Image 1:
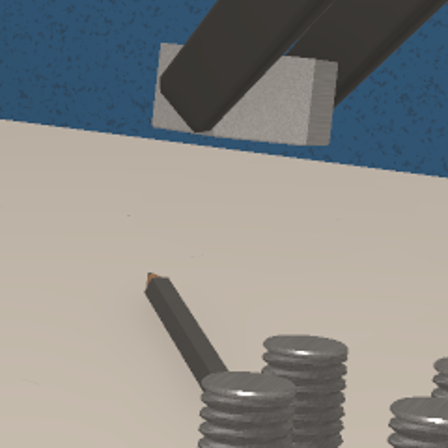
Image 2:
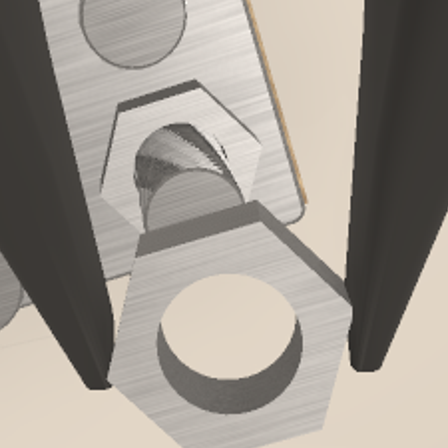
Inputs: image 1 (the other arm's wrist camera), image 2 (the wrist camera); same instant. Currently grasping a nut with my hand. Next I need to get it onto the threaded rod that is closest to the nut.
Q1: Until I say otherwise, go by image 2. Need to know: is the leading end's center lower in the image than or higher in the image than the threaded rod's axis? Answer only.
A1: lower

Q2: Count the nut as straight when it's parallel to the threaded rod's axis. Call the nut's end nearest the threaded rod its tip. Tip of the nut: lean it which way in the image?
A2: Left

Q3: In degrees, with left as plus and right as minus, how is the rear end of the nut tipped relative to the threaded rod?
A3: +4°

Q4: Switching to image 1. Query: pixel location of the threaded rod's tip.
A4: (249, 381)

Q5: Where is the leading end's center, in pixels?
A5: (241, 136)

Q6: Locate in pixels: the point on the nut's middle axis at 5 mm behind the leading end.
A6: (244, 105)

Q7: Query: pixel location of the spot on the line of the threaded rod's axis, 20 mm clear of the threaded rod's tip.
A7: (256, 259)

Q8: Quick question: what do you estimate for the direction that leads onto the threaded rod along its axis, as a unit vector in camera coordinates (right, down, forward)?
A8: [-0.06, 1.00, 0.07]

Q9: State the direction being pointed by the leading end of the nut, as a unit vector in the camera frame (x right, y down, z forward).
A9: [-0.11, 0.99, 0.01]

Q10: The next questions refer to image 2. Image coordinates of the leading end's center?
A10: (228, 314)

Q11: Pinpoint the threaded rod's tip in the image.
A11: (196, 219)

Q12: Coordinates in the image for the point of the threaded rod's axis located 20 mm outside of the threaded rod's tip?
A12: (205, 250)

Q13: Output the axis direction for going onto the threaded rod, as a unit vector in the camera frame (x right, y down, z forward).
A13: [-0.02, -0.25, 0.97]

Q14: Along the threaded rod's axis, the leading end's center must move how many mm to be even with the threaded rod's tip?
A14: 40 mm

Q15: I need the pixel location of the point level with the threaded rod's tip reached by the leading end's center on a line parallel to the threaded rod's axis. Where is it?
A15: (205, 242)

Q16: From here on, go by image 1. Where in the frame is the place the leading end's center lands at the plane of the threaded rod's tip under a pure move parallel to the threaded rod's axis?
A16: (226, 379)
